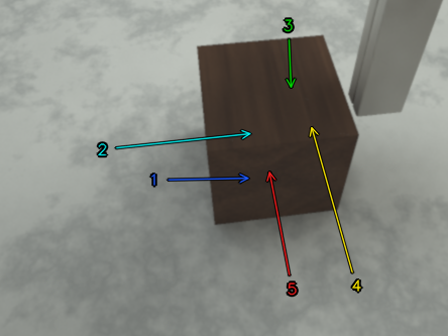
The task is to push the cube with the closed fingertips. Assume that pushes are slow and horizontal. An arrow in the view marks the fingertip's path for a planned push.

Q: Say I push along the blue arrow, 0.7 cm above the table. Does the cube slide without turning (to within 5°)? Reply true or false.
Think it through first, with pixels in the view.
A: The push goes from [168, 179] to [248, 178].
In the view, it goes mostly right.
The center of mass is at [269, 129]. Projected to the push's height, it's at [267, 156].
The push's line passes below the center of mass.
Pushing right, below the center of mass, turns it counterclockwise.
Answer: false
